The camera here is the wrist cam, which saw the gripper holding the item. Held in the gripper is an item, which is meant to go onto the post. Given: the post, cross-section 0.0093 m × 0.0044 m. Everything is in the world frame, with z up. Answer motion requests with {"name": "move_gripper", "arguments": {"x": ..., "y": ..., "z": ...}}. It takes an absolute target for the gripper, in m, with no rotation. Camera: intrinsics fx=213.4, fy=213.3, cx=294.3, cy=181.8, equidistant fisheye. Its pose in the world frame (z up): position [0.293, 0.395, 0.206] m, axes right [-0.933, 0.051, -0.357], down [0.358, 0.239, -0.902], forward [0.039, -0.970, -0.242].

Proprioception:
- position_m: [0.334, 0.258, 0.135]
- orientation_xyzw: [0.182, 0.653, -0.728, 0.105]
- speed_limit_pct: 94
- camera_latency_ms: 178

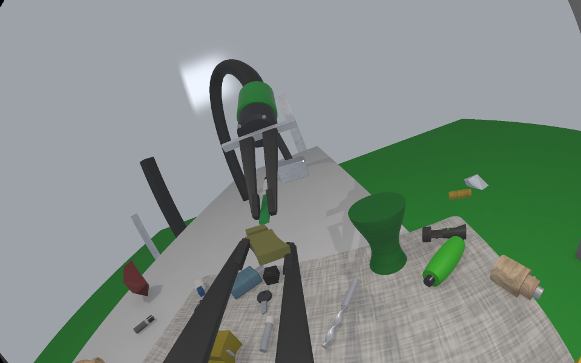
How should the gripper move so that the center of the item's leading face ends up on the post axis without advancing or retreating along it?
{"name": "move_gripper", "arguments": {"x": 0.327, "y": 0.258, "z": 0.135}}
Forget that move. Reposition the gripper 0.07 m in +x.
{"name": "move_gripper", "arguments": {"x": 0.404, "y": 0.258, "z": 0.135}}
